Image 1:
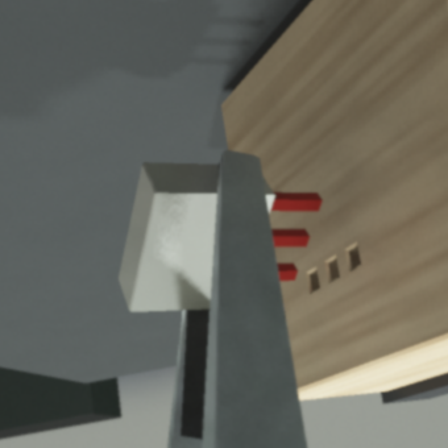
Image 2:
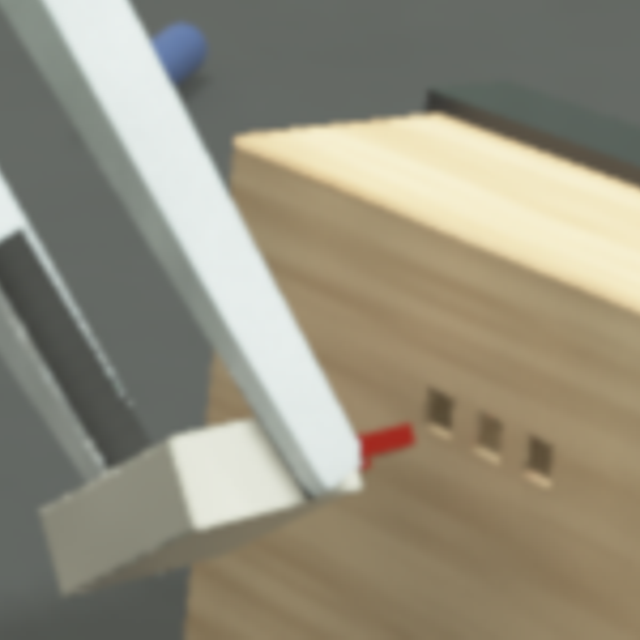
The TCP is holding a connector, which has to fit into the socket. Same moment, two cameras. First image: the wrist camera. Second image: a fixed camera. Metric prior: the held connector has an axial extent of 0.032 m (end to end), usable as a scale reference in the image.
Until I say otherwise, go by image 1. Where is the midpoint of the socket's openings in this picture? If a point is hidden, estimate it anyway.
(332, 269)

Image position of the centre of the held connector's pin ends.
(305, 237)

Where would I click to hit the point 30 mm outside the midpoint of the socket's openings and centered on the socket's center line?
(188, 275)

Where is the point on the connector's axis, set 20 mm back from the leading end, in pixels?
(203, 238)

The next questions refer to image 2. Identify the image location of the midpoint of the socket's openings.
(487, 435)

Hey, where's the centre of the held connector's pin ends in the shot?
(363, 458)

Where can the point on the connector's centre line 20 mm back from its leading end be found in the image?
(213, 495)

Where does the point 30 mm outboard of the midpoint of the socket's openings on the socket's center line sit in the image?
(261, 480)

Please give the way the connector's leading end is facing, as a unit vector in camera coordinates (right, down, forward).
[0.71, 0.00, 0.71]

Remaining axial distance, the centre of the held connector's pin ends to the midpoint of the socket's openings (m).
0.0096 m

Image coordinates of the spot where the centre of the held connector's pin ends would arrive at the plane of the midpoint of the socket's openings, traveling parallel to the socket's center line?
(431, 445)

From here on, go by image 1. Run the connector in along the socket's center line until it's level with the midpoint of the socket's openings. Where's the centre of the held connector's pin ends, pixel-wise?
(350, 236)

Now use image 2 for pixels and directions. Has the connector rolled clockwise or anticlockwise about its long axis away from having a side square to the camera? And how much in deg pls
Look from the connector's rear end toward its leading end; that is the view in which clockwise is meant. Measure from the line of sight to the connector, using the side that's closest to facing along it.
8° anticlockwise

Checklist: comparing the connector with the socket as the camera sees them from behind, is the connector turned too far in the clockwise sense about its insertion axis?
No

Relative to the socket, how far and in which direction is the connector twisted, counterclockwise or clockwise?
It's twisted 35° counterclockwise.

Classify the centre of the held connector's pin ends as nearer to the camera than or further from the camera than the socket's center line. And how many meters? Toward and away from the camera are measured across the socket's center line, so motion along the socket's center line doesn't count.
0.0094 m further

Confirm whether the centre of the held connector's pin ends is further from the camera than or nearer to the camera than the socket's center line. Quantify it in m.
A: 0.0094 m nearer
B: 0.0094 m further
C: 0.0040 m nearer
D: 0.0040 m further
B
